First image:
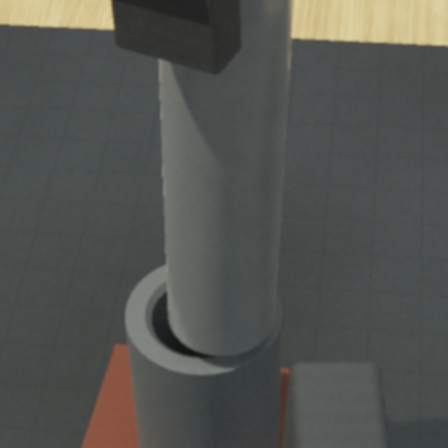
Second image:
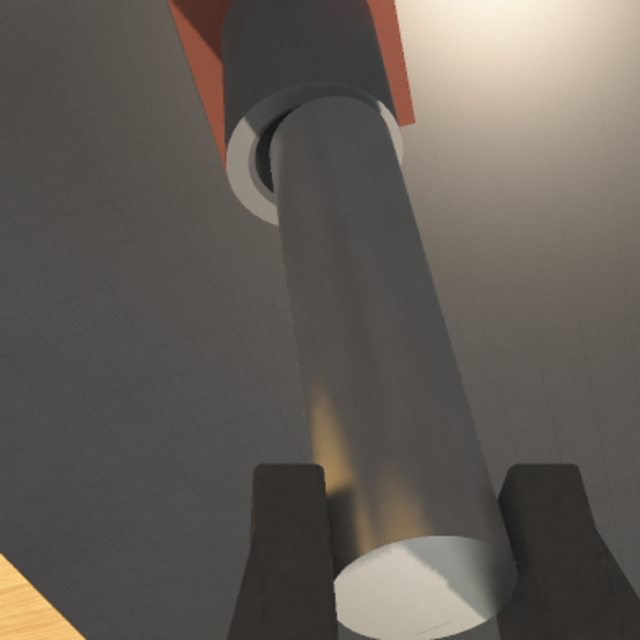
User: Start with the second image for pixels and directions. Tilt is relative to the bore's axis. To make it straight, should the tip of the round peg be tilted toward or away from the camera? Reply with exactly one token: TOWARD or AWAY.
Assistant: TOWARD
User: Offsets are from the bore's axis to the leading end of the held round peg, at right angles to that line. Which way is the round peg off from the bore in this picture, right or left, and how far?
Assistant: Right, 3 mm
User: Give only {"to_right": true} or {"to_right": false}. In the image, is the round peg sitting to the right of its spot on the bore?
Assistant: {"to_right": true}
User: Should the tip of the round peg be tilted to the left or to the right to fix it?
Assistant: The tip should be tilted to the right.
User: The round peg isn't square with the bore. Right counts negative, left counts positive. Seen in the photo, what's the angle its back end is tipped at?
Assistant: -2°
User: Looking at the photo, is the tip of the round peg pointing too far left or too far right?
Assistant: It's pointing too far left.
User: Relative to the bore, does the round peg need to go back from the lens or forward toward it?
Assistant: Back from the lens, 5 mm.
